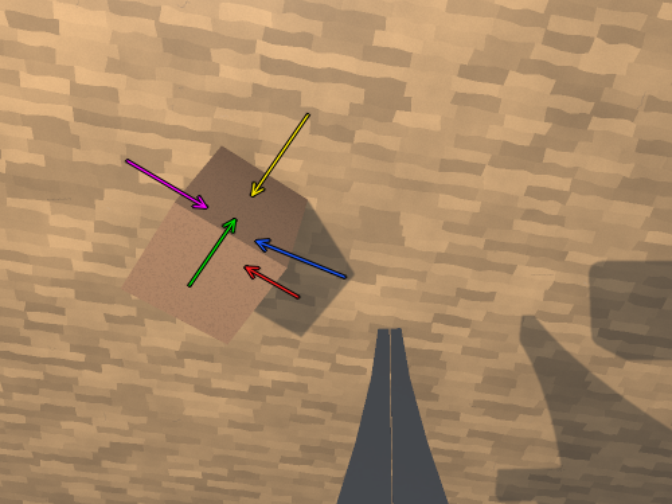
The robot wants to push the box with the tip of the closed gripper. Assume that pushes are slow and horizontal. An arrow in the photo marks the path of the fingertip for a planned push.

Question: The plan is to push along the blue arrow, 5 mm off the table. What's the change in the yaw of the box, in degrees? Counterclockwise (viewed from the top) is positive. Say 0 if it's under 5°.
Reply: -21
